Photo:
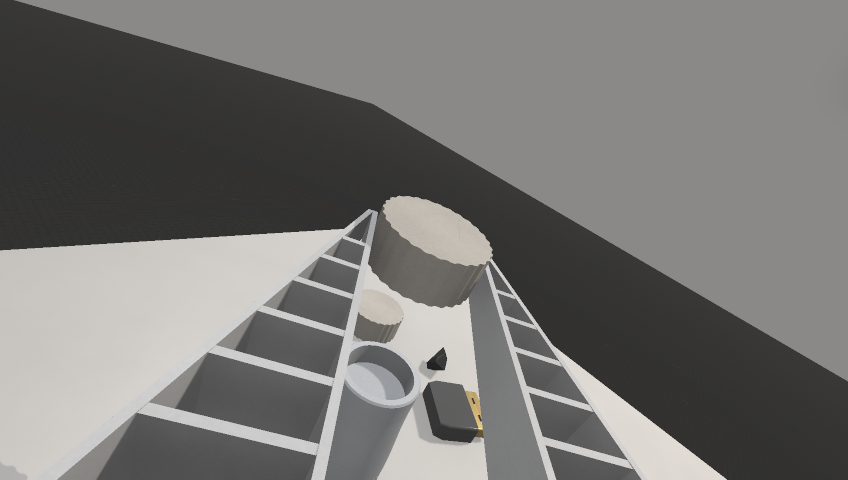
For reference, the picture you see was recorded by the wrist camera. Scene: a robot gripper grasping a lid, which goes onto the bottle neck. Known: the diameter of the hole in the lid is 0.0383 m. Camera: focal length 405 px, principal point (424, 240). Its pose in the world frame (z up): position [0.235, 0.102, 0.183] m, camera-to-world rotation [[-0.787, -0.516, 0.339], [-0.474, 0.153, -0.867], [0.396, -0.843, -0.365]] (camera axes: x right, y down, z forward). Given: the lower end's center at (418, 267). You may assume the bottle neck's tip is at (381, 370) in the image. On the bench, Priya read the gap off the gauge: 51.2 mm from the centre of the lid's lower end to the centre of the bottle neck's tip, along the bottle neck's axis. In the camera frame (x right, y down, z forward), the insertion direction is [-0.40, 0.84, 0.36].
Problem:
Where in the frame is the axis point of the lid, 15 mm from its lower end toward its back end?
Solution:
(434, 236)
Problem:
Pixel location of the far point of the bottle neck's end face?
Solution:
(392, 347)
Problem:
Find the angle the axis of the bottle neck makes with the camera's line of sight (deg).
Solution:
50°
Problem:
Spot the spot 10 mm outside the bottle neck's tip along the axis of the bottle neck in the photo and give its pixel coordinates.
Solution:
(389, 353)
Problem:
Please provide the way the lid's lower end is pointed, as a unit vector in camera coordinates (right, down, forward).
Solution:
[-0.40, 0.80, 0.45]
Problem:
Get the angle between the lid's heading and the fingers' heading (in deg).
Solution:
91°
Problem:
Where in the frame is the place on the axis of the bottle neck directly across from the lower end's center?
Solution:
(429, 273)
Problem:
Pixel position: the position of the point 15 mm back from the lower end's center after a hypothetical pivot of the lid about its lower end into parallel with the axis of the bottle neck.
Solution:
(434, 234)
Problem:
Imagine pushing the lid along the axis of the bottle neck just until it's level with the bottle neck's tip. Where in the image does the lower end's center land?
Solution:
(371, 365)
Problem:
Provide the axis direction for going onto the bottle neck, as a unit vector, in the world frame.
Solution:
[0.00, 0.00, -1.00]
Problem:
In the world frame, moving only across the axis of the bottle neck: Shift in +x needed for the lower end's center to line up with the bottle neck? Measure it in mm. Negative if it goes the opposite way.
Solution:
-4.3
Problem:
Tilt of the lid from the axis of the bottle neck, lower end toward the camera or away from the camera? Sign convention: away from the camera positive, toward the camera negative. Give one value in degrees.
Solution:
5
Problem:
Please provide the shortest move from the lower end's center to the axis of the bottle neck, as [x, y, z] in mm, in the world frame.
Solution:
[-4.3, -1.3, 0.0]
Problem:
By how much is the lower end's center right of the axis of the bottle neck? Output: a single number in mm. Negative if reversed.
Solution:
-4.5
